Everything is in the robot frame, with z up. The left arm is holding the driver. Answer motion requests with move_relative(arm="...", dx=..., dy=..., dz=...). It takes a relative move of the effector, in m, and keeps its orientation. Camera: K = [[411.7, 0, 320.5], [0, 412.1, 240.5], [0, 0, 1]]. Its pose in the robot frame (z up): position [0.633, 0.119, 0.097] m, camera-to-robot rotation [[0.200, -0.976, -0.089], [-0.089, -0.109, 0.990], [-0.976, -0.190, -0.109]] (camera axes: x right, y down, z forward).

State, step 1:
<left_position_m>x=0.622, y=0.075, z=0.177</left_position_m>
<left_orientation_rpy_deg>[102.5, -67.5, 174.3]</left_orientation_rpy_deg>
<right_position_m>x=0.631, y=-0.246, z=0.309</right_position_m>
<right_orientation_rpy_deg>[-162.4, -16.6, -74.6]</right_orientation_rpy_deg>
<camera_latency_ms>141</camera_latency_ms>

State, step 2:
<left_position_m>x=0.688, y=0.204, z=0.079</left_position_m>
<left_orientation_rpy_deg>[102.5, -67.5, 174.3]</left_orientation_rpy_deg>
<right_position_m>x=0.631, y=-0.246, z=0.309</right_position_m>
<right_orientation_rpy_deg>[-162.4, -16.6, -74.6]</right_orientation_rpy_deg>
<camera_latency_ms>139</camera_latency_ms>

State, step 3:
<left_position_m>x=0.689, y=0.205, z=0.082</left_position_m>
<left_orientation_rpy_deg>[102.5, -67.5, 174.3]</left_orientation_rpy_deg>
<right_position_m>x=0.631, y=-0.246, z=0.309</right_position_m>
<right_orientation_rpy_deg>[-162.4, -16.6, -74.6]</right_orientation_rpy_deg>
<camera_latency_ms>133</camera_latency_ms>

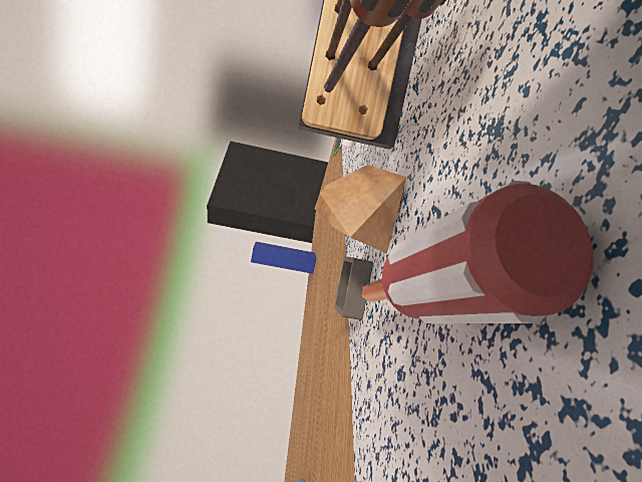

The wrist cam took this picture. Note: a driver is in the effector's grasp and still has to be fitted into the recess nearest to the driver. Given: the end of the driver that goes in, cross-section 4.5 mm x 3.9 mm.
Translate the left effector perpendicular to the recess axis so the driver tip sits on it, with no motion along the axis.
move_relative(arm="left", dx=0.003, dy=0.000, dz=0.000)

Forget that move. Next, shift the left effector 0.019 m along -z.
move_relative(arm="left", dx=0.000, dy=0.000, dz=-0.019)
